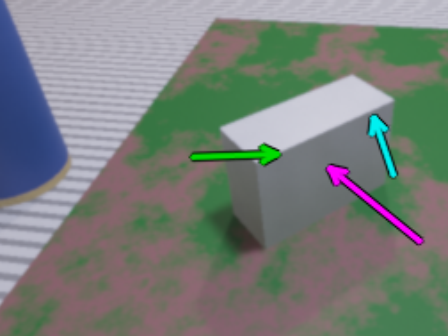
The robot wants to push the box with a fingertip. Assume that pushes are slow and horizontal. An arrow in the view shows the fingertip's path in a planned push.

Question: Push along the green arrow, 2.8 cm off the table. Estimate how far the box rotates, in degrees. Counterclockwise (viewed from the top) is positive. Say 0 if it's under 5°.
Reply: 10
